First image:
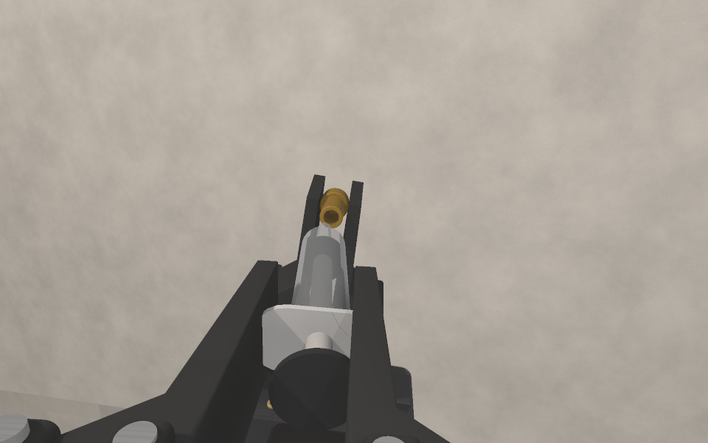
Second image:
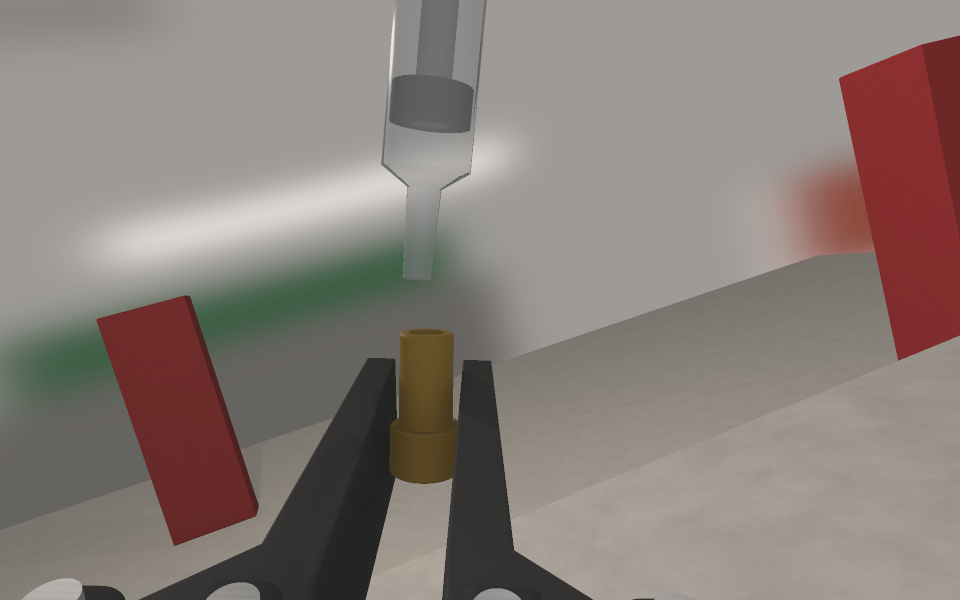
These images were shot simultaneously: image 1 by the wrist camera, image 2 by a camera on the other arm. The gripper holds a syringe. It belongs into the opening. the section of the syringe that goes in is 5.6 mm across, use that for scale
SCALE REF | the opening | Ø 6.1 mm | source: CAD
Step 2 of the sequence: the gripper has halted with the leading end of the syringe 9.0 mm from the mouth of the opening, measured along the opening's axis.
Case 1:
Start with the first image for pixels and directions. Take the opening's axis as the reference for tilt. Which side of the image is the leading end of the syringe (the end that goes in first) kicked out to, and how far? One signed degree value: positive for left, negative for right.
4°

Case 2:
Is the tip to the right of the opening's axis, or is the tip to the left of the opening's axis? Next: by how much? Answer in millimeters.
left, 1.5 mm

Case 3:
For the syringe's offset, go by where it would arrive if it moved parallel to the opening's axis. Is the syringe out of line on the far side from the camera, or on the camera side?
On the far side from the camera, 1.7 mm.
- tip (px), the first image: x=324, y=227
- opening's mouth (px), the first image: x=331, y=217
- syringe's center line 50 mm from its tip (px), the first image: x=321, y=294
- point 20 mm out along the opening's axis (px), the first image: x=326, y=234
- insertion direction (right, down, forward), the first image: [0.03, -0.31, 0.95]
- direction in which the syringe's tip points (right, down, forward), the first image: [-0.05, -0.33, 0.94]
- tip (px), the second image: x=416, y=279
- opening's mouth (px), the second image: x=426, y=332
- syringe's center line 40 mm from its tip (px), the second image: x=438, y=24
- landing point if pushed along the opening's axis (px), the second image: x=416, y=333
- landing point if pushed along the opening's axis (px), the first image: x=326, y=220
